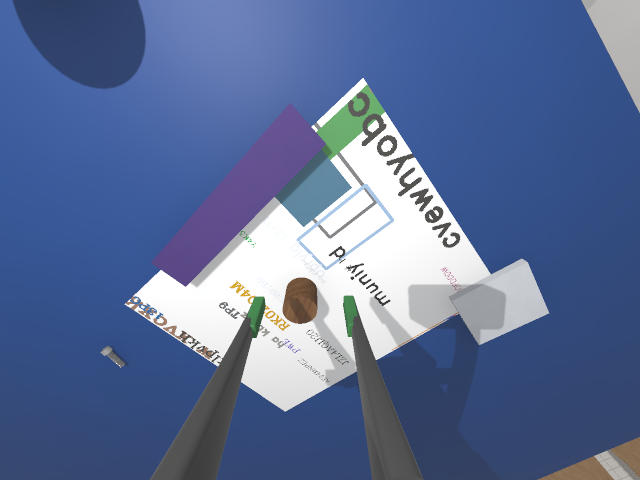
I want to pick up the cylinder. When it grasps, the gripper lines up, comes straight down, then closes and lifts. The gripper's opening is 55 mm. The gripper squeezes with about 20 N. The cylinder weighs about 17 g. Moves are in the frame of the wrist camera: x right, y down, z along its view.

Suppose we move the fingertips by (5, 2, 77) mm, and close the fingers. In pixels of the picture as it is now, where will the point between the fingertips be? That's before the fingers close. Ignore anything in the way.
(314, 284)

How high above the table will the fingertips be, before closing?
10 mm

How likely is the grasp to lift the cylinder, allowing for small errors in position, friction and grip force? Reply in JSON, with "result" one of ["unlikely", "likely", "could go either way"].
{"result": "unlikely"}

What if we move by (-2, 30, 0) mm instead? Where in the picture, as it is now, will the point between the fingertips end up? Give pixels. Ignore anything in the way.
(302, 344)

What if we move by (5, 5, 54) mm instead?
(313, 292)
